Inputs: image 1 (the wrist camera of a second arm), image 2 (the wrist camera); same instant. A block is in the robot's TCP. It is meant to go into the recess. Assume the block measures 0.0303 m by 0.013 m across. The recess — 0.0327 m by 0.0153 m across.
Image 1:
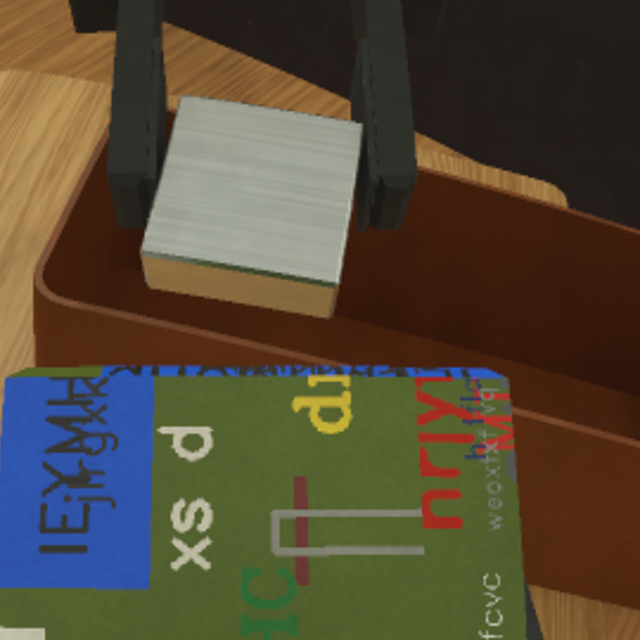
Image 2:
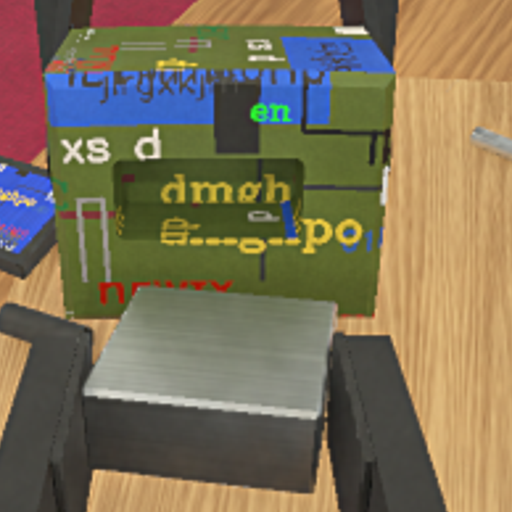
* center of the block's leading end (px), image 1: (238, 287)
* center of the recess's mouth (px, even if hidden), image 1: (269, 423)
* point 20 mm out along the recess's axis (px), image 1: (267, 291)
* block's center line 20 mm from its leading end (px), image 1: (261, 178)
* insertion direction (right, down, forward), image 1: [0.00, 0.97, -0.26]
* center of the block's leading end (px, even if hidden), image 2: (236, 329)
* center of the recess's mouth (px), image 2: (208, 199)
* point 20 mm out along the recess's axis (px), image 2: (208, 251)
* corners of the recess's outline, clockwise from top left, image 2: (111, 159), (305, 158), (301, 239), (116, 240)
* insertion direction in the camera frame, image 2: [0.00, -0.59, 0.81]
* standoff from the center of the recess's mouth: 25.9 mm
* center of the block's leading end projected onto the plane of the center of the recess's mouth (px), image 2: (232, 253)
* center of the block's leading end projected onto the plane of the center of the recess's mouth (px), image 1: (238, 447)
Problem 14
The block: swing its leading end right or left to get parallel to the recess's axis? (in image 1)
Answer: right
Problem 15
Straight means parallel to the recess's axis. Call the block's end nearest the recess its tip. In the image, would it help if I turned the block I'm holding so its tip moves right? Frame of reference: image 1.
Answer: Yes
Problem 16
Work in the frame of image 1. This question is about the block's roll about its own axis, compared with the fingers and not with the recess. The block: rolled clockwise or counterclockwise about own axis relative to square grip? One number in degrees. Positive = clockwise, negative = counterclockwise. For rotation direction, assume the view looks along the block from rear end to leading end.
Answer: 0
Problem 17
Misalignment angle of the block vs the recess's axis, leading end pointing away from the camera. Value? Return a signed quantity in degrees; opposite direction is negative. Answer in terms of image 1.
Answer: 2
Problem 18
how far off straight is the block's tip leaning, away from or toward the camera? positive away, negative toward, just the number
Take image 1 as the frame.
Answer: +2°
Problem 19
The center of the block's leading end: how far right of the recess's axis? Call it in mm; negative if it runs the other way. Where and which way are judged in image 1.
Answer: -4.3
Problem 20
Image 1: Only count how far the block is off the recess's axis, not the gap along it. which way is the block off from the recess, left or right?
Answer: left
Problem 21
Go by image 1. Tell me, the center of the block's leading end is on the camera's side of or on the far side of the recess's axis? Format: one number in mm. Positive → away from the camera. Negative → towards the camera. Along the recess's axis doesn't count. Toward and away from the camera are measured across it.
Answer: 10.3
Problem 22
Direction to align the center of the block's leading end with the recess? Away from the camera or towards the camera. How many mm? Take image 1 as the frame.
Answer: 10.3 mm towards
